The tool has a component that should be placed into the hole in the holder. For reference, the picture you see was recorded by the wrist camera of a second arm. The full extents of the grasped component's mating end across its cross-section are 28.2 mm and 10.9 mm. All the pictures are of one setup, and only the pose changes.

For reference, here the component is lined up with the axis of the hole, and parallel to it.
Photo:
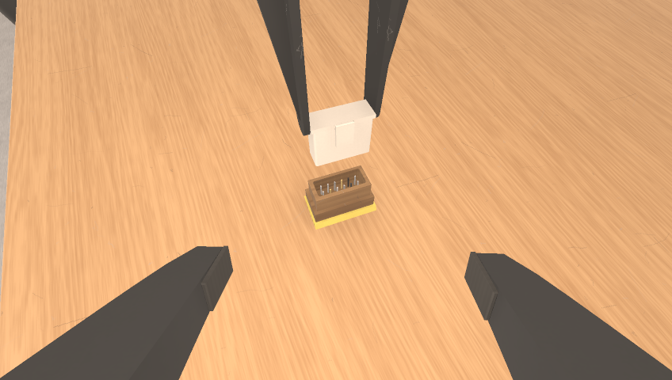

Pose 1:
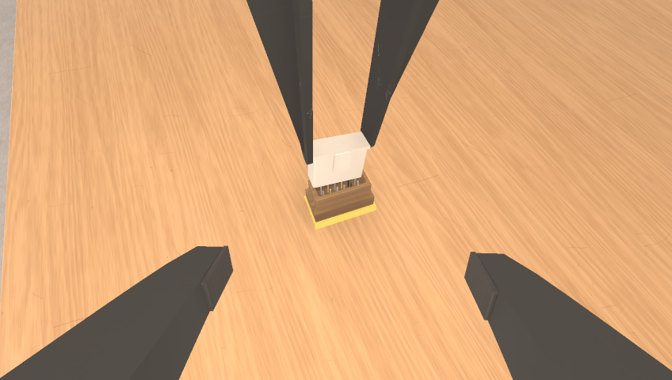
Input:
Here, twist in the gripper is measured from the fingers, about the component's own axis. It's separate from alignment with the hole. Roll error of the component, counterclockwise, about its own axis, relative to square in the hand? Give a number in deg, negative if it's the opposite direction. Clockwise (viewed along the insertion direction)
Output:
0
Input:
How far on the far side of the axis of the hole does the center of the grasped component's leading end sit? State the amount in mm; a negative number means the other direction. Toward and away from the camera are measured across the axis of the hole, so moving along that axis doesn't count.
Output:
0
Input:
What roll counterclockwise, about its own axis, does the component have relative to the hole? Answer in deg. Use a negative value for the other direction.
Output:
0
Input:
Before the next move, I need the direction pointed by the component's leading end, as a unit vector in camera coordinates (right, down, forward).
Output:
[-0.08, 0.63, 0.77]

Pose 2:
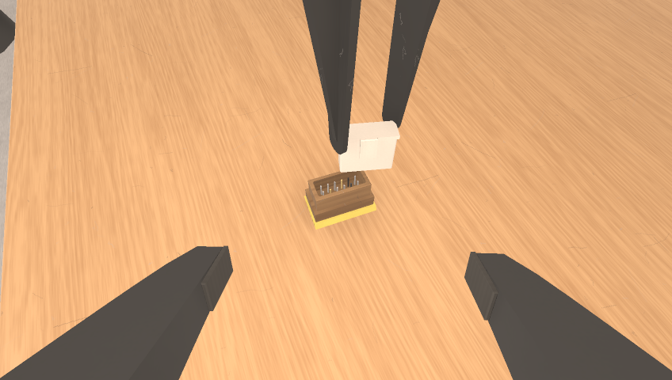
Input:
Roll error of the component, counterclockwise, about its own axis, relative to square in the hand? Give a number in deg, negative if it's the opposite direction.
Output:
-27
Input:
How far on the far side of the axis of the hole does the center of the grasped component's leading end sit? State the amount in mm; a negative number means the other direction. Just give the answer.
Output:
6
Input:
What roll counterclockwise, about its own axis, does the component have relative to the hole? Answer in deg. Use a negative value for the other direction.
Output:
-15
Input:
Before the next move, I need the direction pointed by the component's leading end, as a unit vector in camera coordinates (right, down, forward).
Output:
[0.02, 0.61, 0.79]

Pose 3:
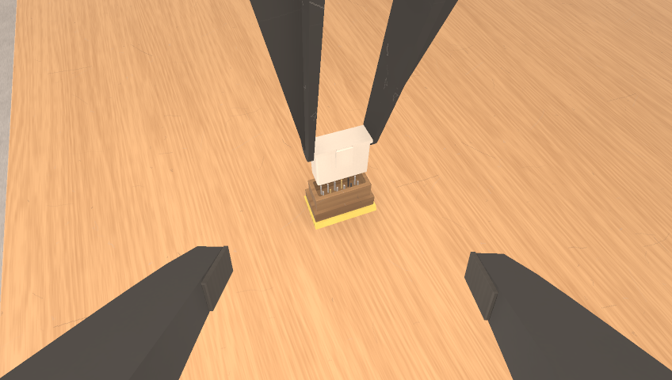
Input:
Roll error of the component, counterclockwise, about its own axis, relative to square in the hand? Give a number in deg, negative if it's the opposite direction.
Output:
0
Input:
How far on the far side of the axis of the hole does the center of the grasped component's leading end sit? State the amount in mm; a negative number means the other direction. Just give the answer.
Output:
0
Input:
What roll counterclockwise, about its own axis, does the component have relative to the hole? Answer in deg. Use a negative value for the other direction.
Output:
0
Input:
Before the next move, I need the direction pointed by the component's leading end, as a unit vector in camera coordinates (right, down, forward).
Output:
[0.01, 0.60, 0.80]

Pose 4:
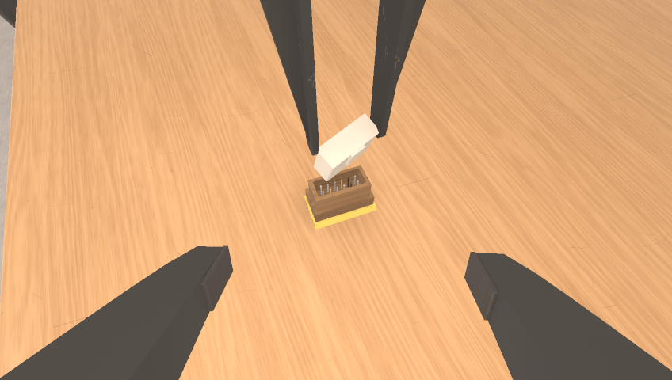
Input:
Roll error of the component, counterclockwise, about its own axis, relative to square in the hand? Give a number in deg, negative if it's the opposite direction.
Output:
22
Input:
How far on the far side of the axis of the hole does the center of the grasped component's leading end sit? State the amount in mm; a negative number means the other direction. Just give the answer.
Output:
2
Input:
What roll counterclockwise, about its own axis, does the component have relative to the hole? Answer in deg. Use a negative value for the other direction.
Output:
23
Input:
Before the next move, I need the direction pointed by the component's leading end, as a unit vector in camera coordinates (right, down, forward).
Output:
[-0.17, 0.25, 0.95]

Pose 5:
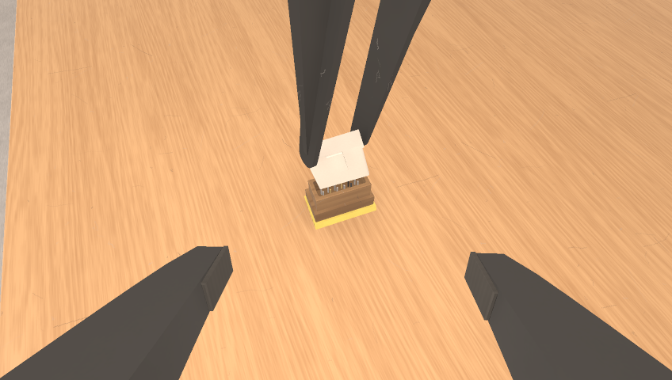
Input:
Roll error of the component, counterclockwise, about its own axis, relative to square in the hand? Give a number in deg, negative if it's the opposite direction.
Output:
-29
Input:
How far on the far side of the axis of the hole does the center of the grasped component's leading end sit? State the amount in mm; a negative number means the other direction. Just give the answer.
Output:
1
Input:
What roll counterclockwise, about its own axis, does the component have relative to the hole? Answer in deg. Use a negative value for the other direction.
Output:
-11
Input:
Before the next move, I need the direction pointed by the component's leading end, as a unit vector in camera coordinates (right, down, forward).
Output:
[0.25, 0.58, 0.77]

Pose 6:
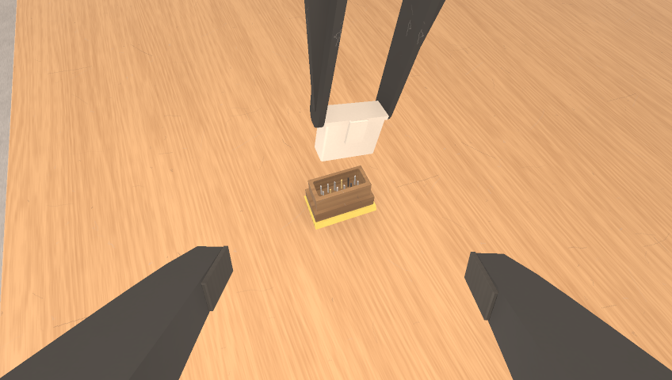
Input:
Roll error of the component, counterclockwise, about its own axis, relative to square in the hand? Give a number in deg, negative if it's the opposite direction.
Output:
0
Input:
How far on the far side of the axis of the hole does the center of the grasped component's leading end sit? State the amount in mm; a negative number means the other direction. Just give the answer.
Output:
0
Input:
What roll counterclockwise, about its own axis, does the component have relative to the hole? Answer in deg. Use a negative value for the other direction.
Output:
0
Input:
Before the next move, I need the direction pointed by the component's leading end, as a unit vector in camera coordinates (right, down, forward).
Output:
[-0.16, 0.62, 0.77]

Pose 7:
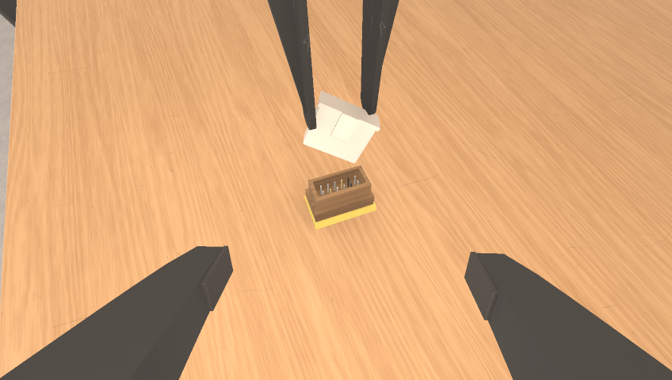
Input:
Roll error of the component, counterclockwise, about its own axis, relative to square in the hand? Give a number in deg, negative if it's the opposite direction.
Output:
-24
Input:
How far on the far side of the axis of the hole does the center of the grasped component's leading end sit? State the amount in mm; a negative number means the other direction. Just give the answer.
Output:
2
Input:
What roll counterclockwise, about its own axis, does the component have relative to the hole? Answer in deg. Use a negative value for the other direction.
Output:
-24
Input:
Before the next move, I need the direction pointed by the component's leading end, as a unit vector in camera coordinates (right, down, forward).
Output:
[-0.41, 0.66, 0.63]
